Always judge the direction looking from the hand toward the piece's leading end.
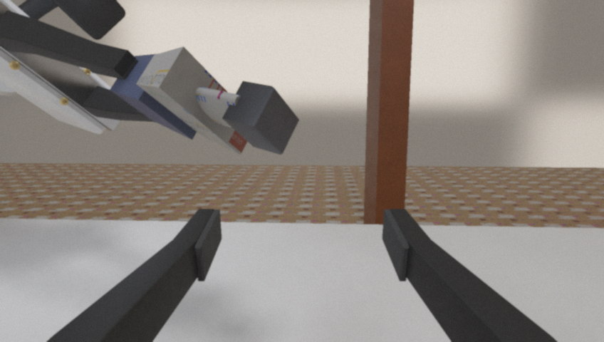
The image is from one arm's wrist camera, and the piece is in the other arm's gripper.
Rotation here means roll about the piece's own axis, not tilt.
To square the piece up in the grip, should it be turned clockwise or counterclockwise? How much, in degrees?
counterclockwise, 4°
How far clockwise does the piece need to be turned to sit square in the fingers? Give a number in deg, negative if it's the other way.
-4
